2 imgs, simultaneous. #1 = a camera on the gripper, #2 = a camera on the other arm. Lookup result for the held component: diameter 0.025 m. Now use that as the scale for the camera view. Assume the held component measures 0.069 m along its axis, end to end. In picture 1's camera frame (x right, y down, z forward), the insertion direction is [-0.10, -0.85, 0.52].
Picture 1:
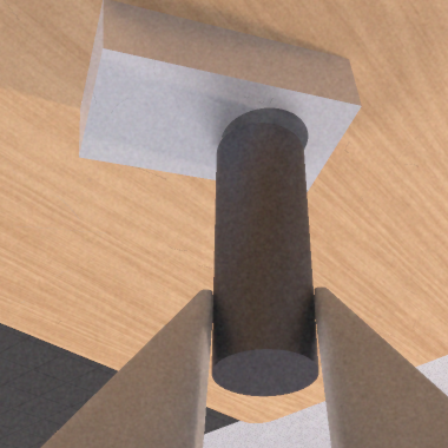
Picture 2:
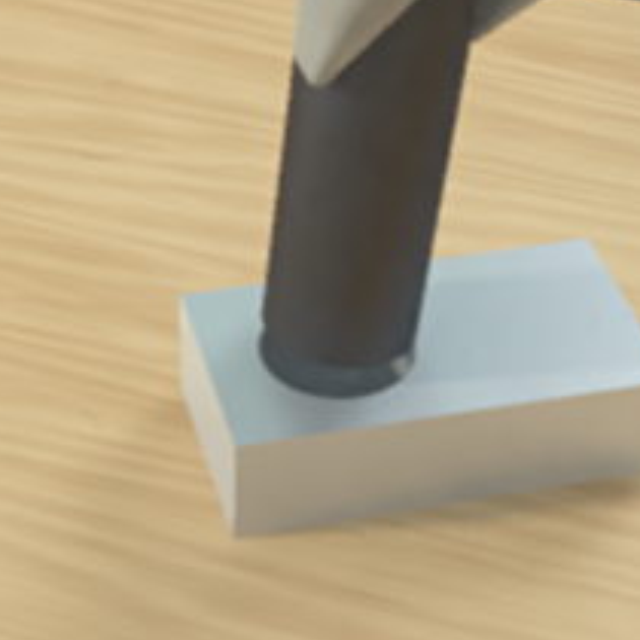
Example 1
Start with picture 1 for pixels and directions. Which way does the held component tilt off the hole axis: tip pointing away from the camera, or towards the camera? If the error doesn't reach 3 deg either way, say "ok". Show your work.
Tip at (260, 155)
50 mm back along its center line: (263, 305)
If it were straight, that would be at (283, 304)
The difference has a component of 1.7 px towards the camera
At about 2.09 px/mm, that's 1.7 / 2.09 = 0.8 mm
Its back end leans asin(0.8 / 50) = 1° that way, so its tip points away from the camera
=> ok

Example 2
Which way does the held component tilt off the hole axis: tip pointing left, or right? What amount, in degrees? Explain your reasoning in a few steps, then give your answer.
Tip at (260, 155)
50 mm back along its center line: (263, 305)
If it were straight, that would be at (283, 304)
The difference has a component of 19.3 px left
At about 4.05 px/mm, that's 19.3 / 4.05 = 4.8 mm
Its back end leans asin(4.8 / 50) = 6° that way, so its tip points right
=> 6 deg right

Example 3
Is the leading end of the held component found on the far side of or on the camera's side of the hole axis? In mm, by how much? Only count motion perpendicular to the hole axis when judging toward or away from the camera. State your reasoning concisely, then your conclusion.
Picture 1: tip at (260, 155), hole at (264, 141)
Picture 2: tip at (339, 320), hole at (337, 347)
Let g be the gap along the axis, d the offset away from picture 1's camera, and s the offset to the right in picture 1
s ≈ -1.7 mm
In picture 1 it looks 3.6 mm out along the axis: 0.72 g + 0.7 d = 3.6
In picture 2 it looks 0.1 mm across the axis (right is positive): -0.71 d - 0.7 s = 0.1
Solving: g = 3.5 mm, d = 1.5 mm
=> 1.5 mm to the far side
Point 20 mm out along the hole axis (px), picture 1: (273, 195)
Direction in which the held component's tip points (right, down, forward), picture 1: [-0.01, -0.85, 0.52]
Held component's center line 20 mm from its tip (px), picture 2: (356, 213)
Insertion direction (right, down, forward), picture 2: [-0.01, 0.74, 0.67]
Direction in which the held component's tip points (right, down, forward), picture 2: [-0.10, 0.77, 0.63]
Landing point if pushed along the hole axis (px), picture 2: (338, 338)
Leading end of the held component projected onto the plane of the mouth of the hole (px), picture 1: (258, 146)
